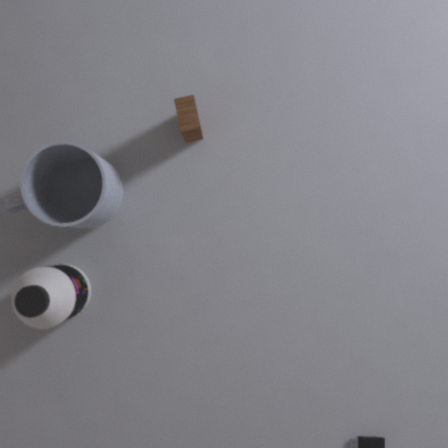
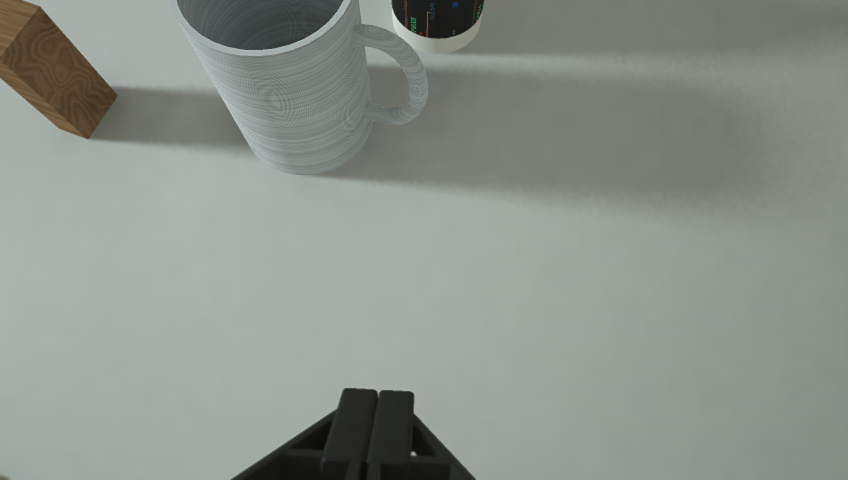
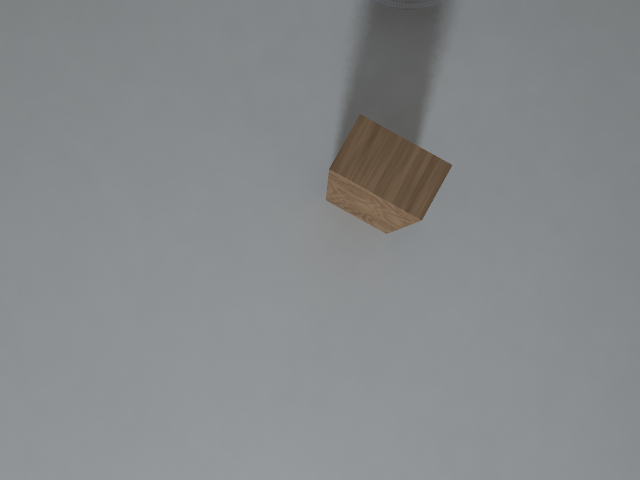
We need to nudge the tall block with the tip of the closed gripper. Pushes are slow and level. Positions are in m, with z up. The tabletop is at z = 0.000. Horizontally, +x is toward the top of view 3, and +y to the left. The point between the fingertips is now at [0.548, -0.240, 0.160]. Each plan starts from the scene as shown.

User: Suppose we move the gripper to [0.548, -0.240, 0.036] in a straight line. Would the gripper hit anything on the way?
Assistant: No

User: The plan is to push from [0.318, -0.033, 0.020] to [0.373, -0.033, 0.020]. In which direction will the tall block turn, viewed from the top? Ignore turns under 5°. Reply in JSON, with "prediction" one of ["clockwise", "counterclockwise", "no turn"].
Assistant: {"prediction": "counterclockwise"}

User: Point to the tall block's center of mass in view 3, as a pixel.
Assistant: [375, 186]
